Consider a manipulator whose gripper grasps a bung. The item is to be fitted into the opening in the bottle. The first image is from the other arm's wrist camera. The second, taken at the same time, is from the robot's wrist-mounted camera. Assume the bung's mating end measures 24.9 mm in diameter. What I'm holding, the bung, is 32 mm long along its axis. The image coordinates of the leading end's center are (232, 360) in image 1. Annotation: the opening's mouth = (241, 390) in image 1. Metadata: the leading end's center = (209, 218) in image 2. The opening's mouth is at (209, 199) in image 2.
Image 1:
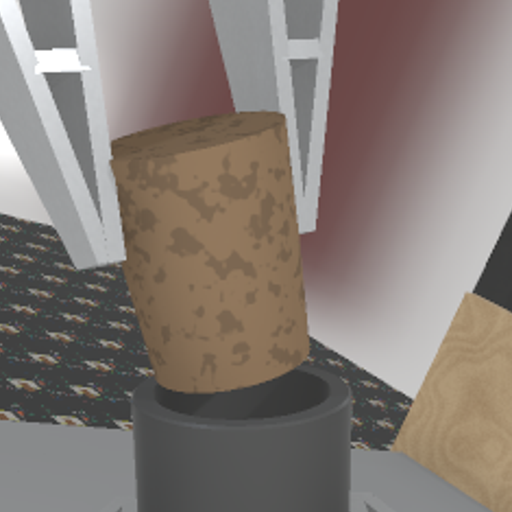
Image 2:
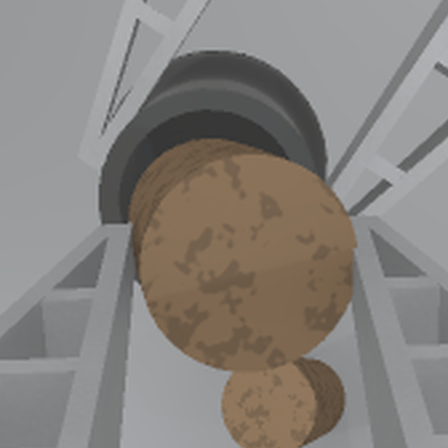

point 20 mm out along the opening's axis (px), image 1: (238, 251)
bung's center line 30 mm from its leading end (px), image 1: (191, 152)
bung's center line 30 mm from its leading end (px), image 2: (247, 260)
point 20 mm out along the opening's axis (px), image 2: (206, 218)
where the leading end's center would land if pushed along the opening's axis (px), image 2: (209, 215)
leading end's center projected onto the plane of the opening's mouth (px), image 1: (232, 386)
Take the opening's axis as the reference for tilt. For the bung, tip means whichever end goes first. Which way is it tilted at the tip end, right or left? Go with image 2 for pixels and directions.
left
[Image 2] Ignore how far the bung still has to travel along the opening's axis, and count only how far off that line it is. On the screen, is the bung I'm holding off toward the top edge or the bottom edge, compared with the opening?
bottom
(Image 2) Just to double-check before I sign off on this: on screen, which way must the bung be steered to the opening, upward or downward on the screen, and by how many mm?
Upward, 2.2 mm
